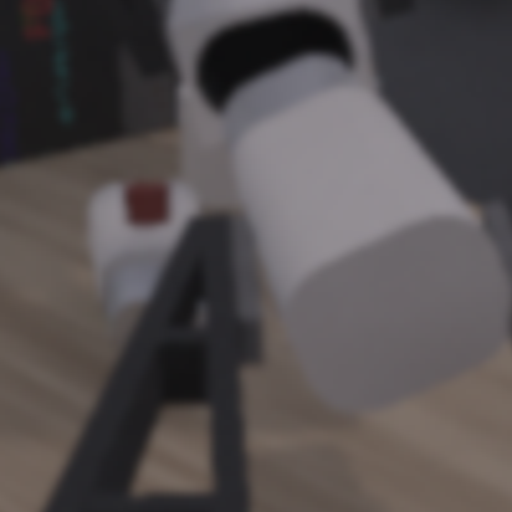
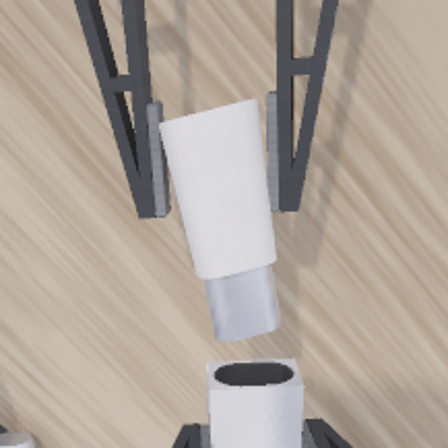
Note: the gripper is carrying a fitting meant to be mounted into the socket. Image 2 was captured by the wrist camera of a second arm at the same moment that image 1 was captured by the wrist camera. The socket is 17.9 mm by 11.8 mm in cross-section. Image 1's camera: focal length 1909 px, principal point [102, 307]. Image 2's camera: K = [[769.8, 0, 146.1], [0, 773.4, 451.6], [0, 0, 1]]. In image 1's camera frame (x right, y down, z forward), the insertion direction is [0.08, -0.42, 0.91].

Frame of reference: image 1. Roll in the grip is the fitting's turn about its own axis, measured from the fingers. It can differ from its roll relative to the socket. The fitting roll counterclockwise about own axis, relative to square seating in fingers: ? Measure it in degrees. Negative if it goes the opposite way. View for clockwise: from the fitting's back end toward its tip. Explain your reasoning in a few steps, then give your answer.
Across its tip, its midline runs from [228, 135] to [348, 77]
Square in the fingers, that would run from [223, 113] to [352, 99]
So it's rolled about 21° counterclockwise
Answer: 21
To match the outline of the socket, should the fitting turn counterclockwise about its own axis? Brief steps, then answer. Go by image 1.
Across its tip, its midline runs from [228, 135] to [348, 77]
Matched to the socket, that would run from [225, 126] to [351, 86]
So it's rolled about 9° counterclockwise
Answer: No
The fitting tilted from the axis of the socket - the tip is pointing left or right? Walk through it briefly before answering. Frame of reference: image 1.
Tip at [288, 106]
30 mm back along its center line: [353, 227]
If it were straight, that would be at [291, 205]
The difference has a component of 62.1 px right
At about 10.32 px/mm, that's 62.1 / 10.32 = 6.0 mm
Its back end leans asin(6.0 / 30) = 12° that way, so its tip points left
Answer: Left
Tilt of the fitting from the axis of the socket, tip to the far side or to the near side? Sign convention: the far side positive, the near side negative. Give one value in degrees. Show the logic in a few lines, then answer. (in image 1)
Tip at [288, 106]
30 mm back along its center line: [353, 227]
If it were straight, that would be at [291, 205]
The difference has a component of 26.7 px to the far side
At about 9.53 px/mm, that's 26.7 / 9.53 = 2.8 mm
Its back end leans asin(2.8 / 30) = 5° that way, so its tip points to the near side
Answer: -5
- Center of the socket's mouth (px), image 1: [274, 66]
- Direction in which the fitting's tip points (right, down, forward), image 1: [-0.13, -0.49, 0.86]
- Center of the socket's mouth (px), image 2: [253, 373]
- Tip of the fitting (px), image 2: [248, 332]
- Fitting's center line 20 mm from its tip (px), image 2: [231, 245]
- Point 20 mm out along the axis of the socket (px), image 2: [254, 291]
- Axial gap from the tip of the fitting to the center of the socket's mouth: 9.7 mm
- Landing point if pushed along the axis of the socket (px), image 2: [248, 370]
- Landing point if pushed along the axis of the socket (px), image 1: [287, 79]
